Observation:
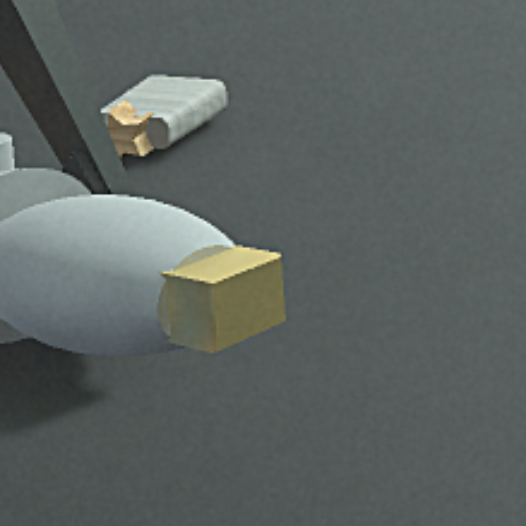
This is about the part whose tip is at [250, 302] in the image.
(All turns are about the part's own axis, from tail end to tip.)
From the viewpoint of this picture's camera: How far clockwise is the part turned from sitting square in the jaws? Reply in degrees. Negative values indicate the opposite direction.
4
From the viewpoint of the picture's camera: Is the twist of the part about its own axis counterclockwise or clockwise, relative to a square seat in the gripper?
Clockwise
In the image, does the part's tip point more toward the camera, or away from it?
Toward
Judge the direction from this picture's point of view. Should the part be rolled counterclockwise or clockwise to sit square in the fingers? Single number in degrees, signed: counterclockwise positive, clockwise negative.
4
